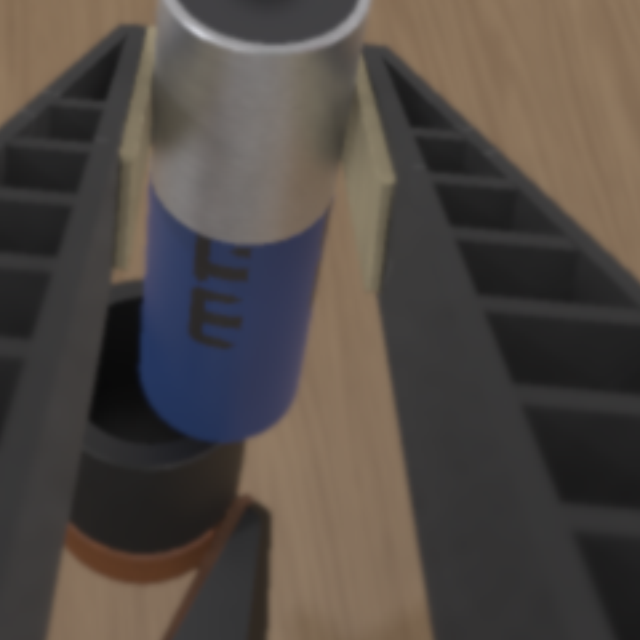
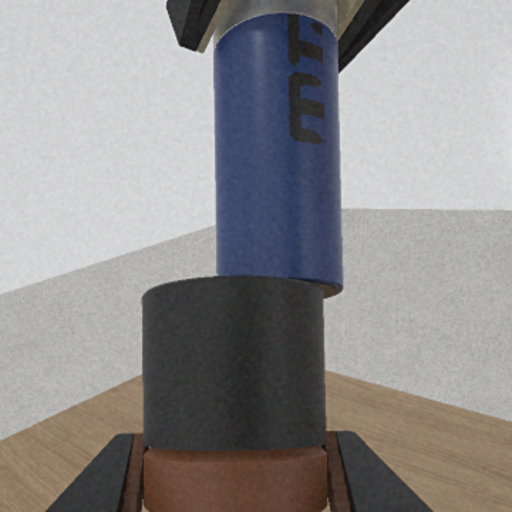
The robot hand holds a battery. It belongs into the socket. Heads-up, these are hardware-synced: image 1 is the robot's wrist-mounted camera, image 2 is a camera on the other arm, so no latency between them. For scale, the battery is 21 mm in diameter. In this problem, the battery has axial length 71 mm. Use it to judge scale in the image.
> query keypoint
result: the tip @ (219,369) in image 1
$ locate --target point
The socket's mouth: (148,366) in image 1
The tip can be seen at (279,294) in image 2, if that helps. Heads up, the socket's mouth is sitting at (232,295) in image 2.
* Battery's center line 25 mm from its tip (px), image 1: (233,254)
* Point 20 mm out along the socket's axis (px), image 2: (230,171)
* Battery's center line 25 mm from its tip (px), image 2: (276,148)
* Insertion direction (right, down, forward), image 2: [0.01, 1.00, -0.04]
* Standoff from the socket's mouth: 1 mm
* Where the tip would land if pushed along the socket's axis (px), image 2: (279,300)
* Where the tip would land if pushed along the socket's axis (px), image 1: (219,373)
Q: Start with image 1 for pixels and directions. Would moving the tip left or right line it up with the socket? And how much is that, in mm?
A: Left, 9 mm
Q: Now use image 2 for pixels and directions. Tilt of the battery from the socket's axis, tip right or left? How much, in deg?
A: 0°
